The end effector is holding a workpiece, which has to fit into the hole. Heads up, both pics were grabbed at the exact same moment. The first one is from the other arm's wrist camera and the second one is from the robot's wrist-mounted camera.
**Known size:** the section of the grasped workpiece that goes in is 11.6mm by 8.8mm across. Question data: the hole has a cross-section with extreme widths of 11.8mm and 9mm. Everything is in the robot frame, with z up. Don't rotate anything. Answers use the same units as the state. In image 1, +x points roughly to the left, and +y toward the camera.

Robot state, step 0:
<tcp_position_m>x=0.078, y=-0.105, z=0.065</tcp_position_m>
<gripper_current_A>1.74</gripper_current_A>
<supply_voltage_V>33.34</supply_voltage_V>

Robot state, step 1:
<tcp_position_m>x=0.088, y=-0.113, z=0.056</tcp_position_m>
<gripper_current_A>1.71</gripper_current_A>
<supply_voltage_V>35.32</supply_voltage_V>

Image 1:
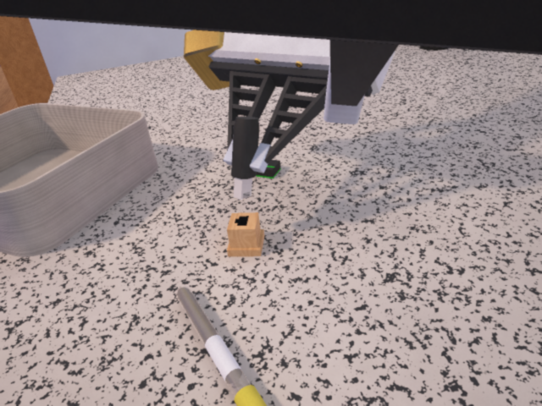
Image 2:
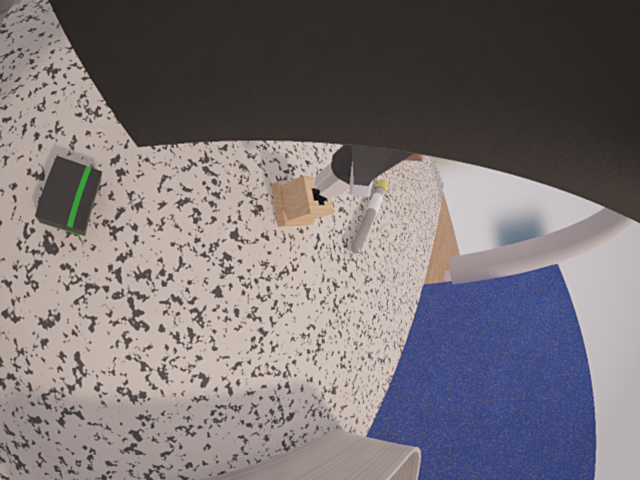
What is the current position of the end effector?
x=0.088, y=-0.113, z=0.056

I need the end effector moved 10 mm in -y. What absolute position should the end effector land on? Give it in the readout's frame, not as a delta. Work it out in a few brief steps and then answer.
Now at x=0.088, y=-0.113, z=0.056
Move by x=0.000, y=-0.010, z=0.000
x: 0.088 + 0.000 = 0.088
y: -0.113 - 0.010 = -0.123
z: 0.056 + 0.000 = 0.056
Answer: x=0.088, y=-0.123, z=0.056

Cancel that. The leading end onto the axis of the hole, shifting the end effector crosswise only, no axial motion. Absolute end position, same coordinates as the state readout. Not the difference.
x=0.088, y=-0.102, z=0.056

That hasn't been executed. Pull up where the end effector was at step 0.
x=0.078, y=-0.105, z=0.065
